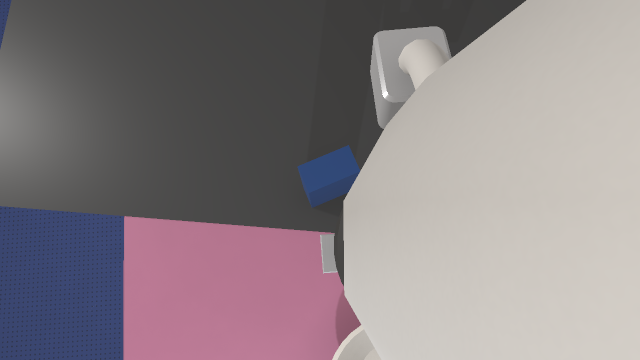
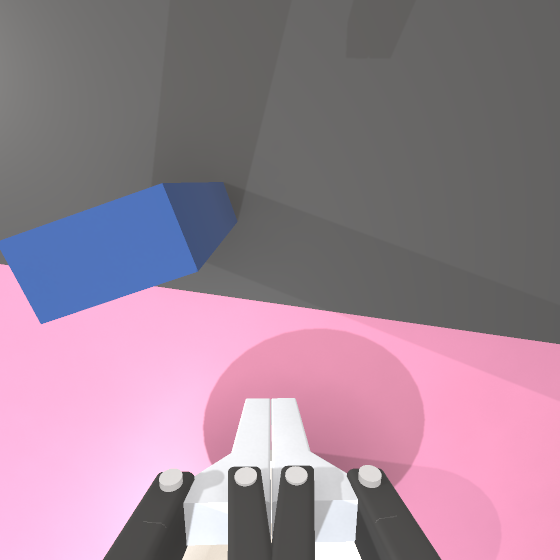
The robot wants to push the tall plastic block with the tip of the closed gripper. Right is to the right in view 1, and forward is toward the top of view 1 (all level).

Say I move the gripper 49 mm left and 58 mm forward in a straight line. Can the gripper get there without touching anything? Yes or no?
No
